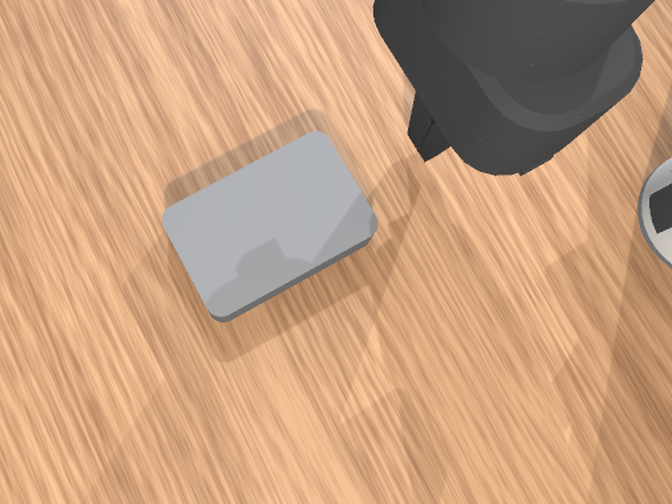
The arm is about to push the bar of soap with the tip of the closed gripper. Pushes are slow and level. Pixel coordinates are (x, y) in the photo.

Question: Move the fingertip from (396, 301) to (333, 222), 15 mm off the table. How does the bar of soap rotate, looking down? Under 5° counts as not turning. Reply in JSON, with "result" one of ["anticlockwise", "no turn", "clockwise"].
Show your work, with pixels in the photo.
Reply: In the photo, it goes mostly up.
The center of mass is at (269, 227).
The push's line passes right of the center of mass.
Pushing up, right of the center of mass, turns it counterclockwise.
Answer: {"result": "anticlockwise"}
